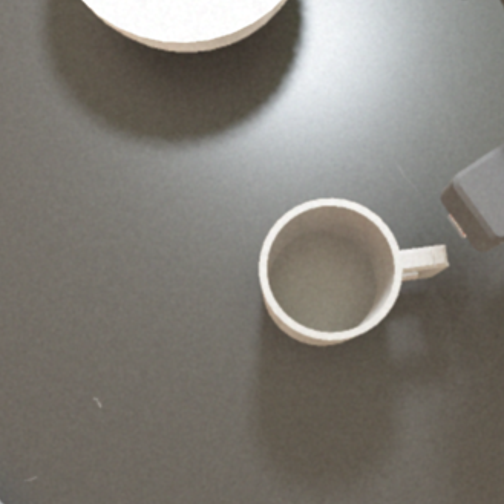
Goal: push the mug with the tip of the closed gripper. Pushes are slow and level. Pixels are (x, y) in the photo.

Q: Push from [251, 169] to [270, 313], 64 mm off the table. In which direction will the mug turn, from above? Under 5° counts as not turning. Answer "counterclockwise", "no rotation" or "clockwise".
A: counterclockwise
